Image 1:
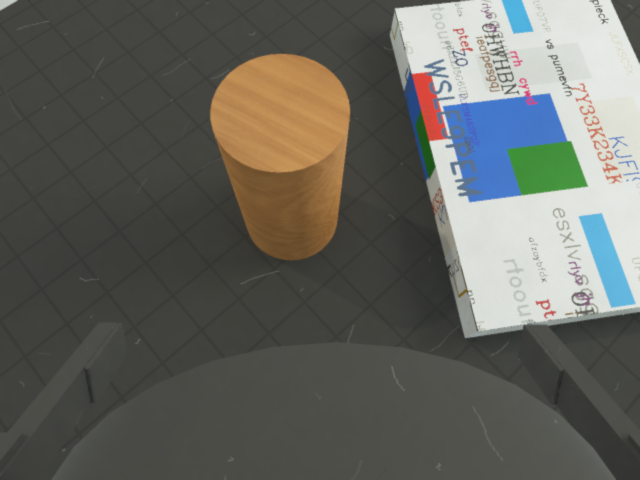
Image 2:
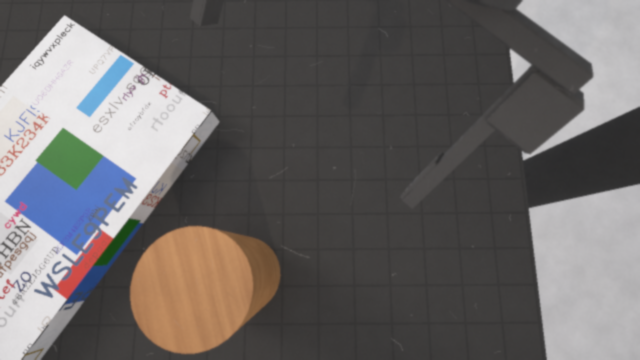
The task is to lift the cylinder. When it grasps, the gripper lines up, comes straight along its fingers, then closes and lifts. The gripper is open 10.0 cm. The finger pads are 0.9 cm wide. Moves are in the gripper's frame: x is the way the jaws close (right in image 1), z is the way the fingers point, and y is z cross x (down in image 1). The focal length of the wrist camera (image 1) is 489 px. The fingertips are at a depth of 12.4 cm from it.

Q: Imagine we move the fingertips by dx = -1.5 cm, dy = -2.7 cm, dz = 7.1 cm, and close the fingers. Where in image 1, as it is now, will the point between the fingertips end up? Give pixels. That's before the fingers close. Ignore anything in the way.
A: (281, 173)

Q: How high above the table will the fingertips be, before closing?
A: 7.1 cm

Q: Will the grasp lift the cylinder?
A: Yes.
